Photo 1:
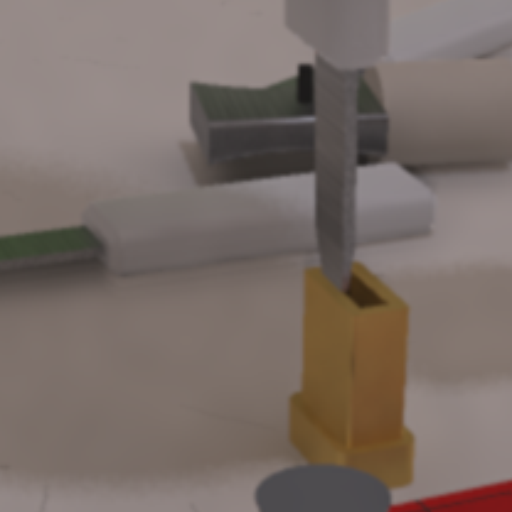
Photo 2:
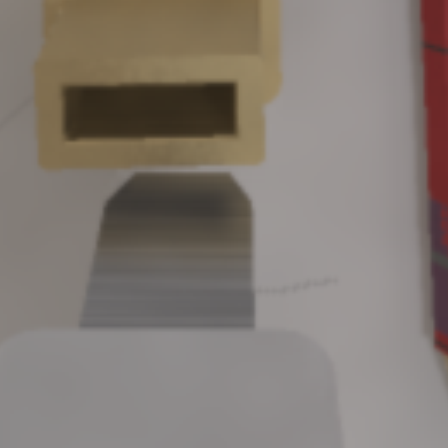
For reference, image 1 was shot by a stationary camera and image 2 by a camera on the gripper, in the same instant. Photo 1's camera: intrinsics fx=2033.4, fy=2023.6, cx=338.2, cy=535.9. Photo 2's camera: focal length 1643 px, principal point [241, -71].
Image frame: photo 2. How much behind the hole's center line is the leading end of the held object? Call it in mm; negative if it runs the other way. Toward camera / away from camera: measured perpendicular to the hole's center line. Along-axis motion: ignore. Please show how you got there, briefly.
Photo 2: tip at [182, 177], hole at [150, 112]
Photo 1: tip at [334, 282], hole at [356, 287]
Let g be the gap along the axis, d the offset away from photo 2's camera, and s the offset to the right in photo 2
s ≈ 3.5 mm
In photo 2 it looks 5.0 mm out along the axis: 0.3 g + 0.95 d - 0.04 s = 5.0
In photo 1 it looks 0.8 mm out along the axis: 0.92 g - 0.1 d - 0.38 s = 0.8
Solving: g = 2.8 mm, d = 4.5 mm
Answer: +4.5

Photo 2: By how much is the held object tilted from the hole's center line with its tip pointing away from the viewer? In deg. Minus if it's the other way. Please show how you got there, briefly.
If it were straight, the held object would be seen about 20° from end-on
It's seen about 21° from end-on
Its back end leans 21 - 20 = 1° away from the viewer, so its tip points toward the viewer
Answer: -1

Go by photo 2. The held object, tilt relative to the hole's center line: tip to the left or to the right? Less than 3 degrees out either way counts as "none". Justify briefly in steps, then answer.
Tip at [182, 177]
30 mm back along its center line: [167, 336]
If it were straight, that would be at [166, 327]
The difference has a component of 2.1 px to the right
At about 14.64 px/mm, that's 2.1 / 14.64 = 0.1 mm
Its back end leans asin(0.1 / 30) = 0° that way
Answer: none
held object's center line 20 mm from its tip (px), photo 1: [335, 161]
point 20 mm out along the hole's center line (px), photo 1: [360, 168]
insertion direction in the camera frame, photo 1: [-0.03, 0.86, 0.51]
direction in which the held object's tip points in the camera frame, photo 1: [-0.01, 0.86, 0.52]
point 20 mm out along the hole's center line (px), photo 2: [135, 192]
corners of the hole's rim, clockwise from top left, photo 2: [63, 88], [234, 83], [235, 137], [66, 141]
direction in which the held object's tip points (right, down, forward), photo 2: [0.00, -0.21, 0.98]
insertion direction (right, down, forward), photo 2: [0.00, -0.19, 0.98]
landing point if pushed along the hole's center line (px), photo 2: [183, 166]
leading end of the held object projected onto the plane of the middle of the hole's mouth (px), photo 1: [333, 298]
